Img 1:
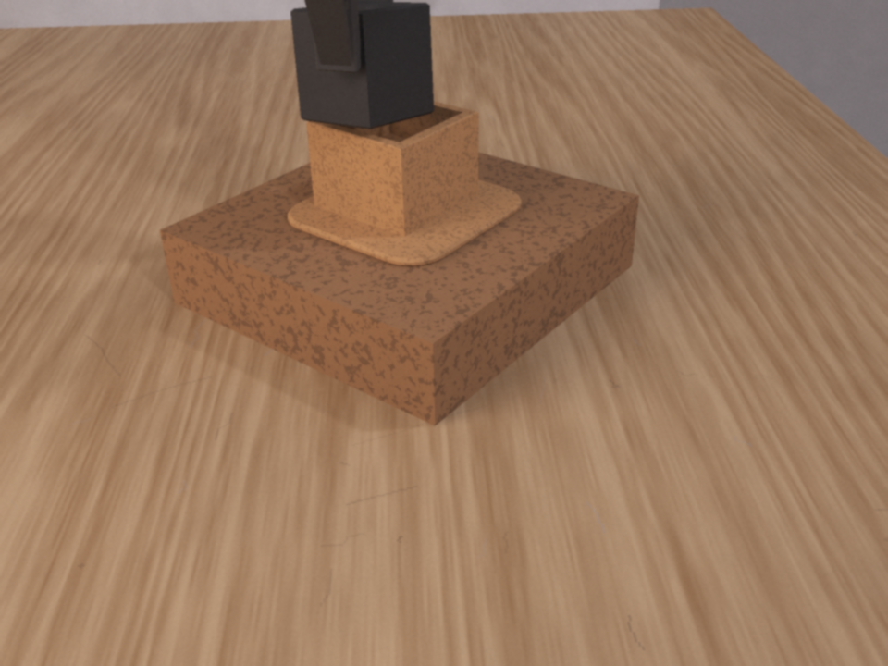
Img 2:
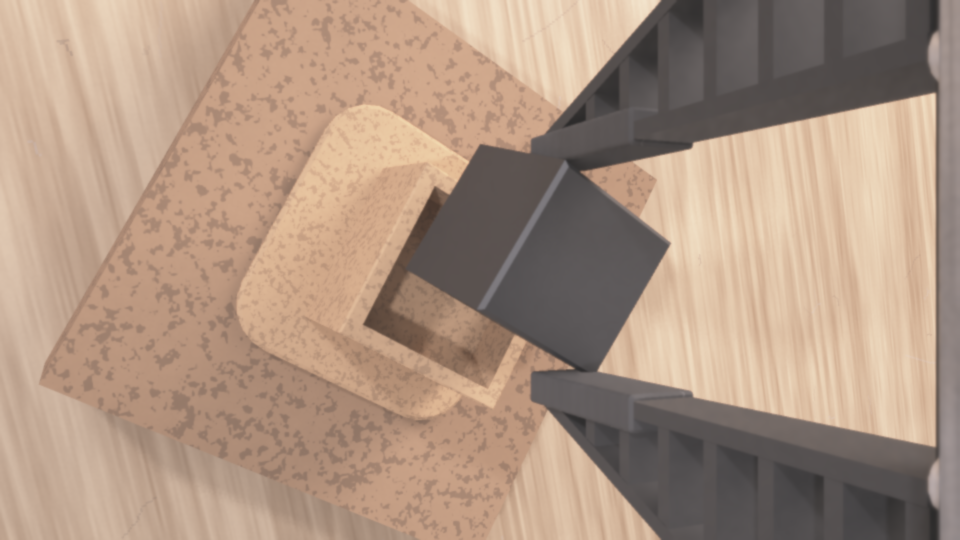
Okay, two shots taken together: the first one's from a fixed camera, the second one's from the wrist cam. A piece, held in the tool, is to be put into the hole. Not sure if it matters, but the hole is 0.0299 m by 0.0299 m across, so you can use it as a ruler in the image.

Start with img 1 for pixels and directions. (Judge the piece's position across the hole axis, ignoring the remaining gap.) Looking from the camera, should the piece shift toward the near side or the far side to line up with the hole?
Far side
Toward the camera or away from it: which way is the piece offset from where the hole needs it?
Toward
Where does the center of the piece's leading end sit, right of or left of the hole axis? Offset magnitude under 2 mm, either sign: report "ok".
Left
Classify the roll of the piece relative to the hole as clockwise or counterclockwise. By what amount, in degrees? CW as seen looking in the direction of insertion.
1.0° clockwise
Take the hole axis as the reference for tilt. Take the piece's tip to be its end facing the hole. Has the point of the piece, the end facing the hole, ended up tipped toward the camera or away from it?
Toward the camera
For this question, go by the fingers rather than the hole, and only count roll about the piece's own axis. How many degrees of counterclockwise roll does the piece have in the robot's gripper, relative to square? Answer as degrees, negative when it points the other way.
-28.3
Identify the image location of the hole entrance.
(393, 116)
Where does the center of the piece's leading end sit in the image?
(368, 117)
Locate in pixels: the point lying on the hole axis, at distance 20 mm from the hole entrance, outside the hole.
(390, 49)
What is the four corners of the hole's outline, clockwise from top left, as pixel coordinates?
(322, 120), (387, 93), (463, 112), (399, 142)
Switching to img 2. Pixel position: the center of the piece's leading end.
(493, 240)
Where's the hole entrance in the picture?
(462, 289)
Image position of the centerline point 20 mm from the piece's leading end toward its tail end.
(547, 262)
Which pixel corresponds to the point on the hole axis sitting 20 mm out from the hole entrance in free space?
(508, 299)
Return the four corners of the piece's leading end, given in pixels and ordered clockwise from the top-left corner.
(479, 148), (571, 216), (507, 325), (408, 266)
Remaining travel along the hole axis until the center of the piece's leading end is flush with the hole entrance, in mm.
3.1 mm
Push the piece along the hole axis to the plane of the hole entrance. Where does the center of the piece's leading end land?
(486, 239)
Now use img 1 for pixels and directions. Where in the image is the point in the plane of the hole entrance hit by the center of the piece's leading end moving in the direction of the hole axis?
(368, 127)
